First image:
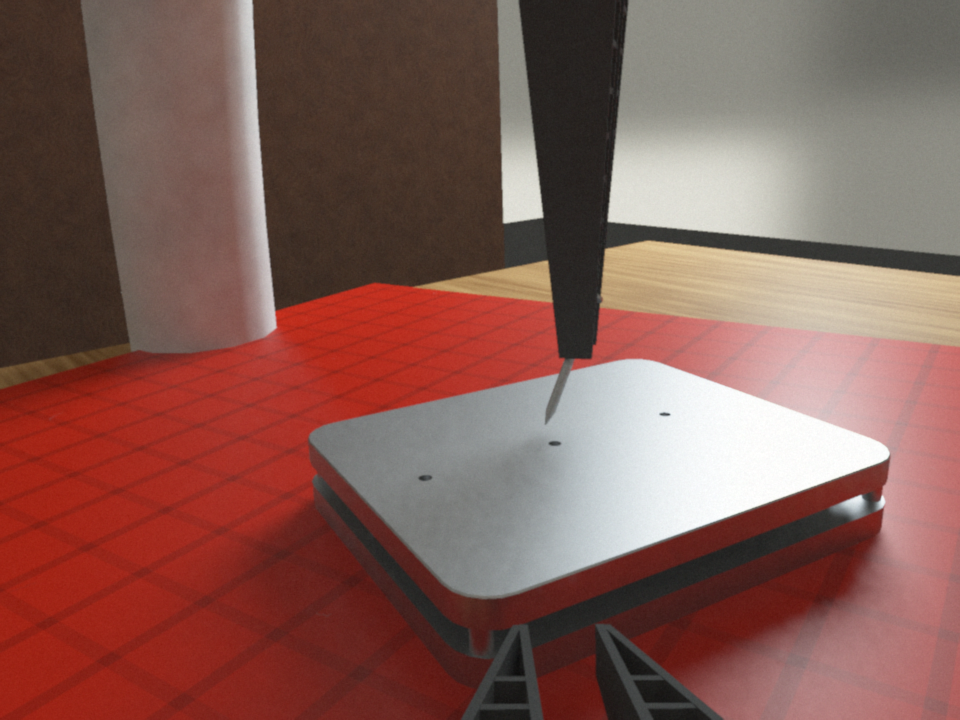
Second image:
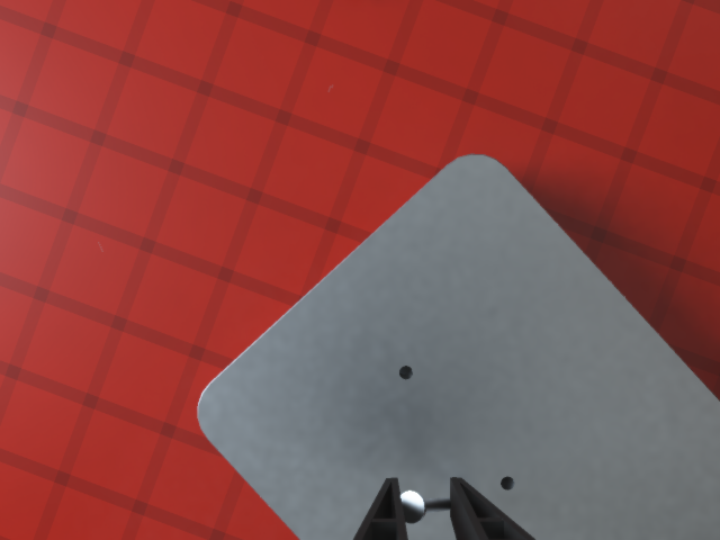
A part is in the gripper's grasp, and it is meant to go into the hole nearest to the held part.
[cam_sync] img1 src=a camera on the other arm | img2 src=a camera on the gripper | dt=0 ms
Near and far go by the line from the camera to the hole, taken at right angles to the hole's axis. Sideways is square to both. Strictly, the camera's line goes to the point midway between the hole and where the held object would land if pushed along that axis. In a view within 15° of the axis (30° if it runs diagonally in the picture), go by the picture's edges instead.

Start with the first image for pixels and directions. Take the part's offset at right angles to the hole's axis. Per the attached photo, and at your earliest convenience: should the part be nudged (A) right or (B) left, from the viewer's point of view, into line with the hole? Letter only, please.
A
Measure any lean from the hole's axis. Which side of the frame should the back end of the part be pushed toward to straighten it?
Left
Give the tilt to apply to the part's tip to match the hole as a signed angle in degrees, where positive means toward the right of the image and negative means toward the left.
+21°
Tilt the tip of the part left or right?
Right
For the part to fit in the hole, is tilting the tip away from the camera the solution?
Yes
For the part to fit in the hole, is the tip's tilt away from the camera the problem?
No
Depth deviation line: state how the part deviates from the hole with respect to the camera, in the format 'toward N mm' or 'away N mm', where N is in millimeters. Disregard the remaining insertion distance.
away 8 mm
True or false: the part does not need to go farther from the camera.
True
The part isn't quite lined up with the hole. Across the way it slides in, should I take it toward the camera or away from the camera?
toward
